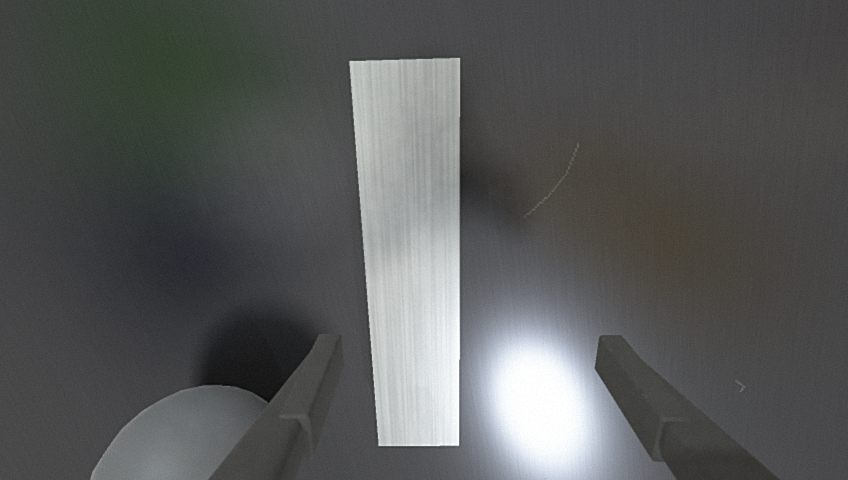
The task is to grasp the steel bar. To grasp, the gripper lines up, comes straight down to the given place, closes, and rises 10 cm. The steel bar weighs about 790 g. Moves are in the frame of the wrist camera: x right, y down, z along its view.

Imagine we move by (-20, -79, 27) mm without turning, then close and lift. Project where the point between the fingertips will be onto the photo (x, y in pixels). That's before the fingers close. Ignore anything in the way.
(399, 92)

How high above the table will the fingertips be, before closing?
9 mm

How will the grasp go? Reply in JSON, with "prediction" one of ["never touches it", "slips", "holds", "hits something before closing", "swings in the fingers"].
{"prediction": "swings in the fingers"}

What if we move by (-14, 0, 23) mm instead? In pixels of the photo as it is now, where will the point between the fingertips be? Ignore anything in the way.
(418, 332)
